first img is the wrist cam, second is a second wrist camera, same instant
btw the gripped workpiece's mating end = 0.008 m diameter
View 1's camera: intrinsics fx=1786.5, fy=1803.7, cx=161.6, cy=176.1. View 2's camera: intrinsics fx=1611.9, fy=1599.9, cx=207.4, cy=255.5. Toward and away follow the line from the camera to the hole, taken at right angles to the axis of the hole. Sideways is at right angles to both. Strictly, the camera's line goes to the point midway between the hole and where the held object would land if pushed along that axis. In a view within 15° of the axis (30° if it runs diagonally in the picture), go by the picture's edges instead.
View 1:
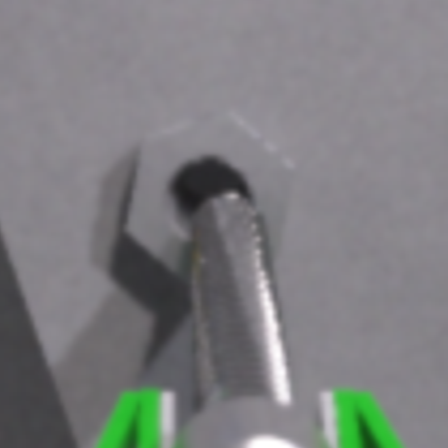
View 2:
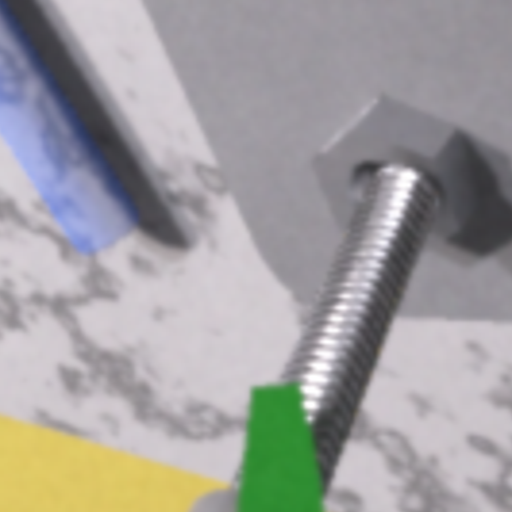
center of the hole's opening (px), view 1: x=210, y=201
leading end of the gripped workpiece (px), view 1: x=227, y=231
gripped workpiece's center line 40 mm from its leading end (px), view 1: x=245, y=416
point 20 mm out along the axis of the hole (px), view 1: x=207, y=230
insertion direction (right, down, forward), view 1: [0.04, -0.12, 0.99]
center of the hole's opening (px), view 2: x=383, y=196
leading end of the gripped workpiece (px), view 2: x=403, y=194
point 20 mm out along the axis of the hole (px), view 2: x=290, y=311
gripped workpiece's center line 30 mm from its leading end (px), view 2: x=322, y=387
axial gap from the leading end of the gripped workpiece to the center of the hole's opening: 0.9 mm
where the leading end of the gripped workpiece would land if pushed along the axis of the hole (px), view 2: x=407, y=189
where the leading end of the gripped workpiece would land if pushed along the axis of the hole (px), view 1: x=228, y=229
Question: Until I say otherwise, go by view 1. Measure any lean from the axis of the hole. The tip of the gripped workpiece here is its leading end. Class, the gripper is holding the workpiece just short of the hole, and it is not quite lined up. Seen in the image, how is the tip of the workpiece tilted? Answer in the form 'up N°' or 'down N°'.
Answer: up 13°
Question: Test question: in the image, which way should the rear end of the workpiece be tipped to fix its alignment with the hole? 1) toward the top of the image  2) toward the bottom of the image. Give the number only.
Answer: 1
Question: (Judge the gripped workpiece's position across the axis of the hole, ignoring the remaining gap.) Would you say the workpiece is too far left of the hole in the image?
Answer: No
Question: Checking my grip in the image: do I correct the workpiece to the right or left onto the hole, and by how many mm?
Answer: Left, 1.8 mm
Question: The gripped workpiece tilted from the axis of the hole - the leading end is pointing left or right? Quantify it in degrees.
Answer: left, 2 deg
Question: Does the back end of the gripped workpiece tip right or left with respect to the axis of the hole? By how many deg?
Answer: right, 2 deg
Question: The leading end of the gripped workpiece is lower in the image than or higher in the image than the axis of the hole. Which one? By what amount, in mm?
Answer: lower, 2.8 mm
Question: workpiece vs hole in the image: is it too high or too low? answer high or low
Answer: low
